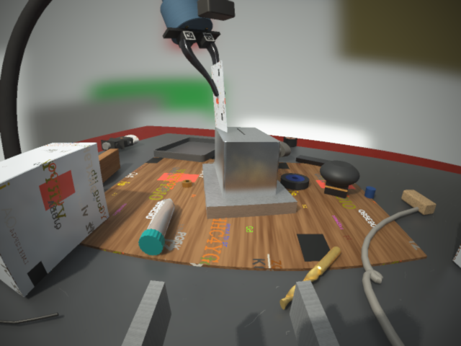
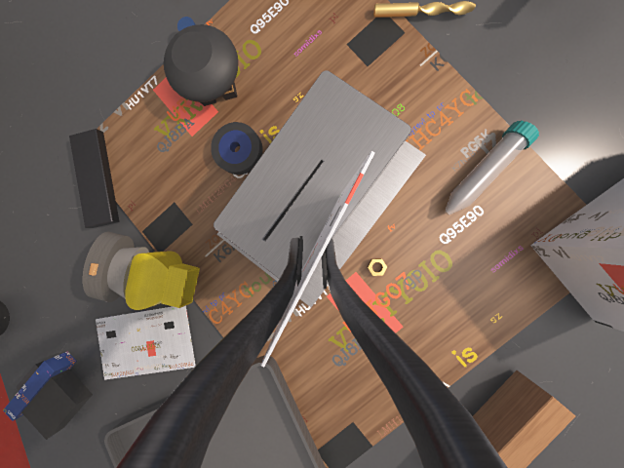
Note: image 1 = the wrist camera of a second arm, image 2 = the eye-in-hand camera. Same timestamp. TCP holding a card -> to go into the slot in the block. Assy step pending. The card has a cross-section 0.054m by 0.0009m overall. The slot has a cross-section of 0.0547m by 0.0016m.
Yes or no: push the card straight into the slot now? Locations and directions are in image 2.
No. Tilt the card's back end 4 degrees to the left and 3 degrees toward the top of the picture, pivoting on its tip. Roll it 9 degrees clockwise, as seen from its back end. Move the card 14.4 mm to the left and 21.3 mm toward the top of the picture. Then push it straight in.
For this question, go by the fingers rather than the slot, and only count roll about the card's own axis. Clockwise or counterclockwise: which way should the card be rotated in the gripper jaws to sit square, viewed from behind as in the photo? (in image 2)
Counterclockwise
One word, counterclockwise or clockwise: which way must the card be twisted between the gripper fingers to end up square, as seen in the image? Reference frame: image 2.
counterclockwise
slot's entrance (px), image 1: [240, 131]
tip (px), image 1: [221, 129]
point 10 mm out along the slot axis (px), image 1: [240, 123]
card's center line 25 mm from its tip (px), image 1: [219, 110]
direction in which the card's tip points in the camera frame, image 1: [0.07, 0.94, 0.33]
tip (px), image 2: [318, 238]
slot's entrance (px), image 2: [292, 200]
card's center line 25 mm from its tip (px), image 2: [318, 242]
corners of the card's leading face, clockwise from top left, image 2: [339, 196], [341, 197], [298, 280], [296, 279]
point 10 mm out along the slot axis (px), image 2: [289, 197]
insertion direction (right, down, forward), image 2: [0.10, 0.02, 0.99]
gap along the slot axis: 0.6 mm
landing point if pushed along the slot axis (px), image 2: [318, 238]
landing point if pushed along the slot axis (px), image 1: [221, 130]
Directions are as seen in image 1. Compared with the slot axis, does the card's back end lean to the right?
no
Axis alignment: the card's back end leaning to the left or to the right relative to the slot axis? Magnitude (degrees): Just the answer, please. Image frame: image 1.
5 degrees left
